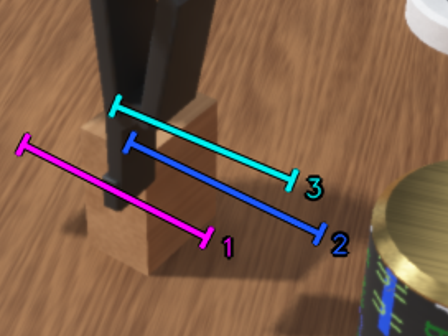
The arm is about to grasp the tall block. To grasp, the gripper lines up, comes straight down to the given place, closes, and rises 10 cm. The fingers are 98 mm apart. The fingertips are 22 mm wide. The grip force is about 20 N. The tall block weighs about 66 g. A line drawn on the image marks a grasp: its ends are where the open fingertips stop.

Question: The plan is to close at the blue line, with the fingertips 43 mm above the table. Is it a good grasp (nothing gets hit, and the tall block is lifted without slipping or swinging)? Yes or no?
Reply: No
